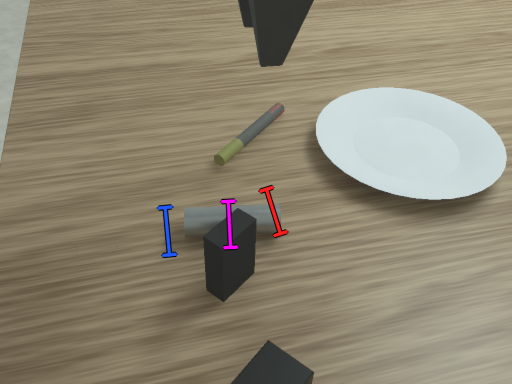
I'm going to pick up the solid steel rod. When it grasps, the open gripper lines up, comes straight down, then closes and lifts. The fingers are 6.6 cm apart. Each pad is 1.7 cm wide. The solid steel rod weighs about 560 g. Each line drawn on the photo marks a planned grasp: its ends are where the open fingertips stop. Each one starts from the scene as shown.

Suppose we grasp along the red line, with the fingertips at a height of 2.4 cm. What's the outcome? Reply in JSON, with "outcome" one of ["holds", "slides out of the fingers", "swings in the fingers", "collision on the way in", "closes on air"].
{"outcome": "slides out of the fingers"}

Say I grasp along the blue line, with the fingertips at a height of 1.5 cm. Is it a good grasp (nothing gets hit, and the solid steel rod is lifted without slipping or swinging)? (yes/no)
no
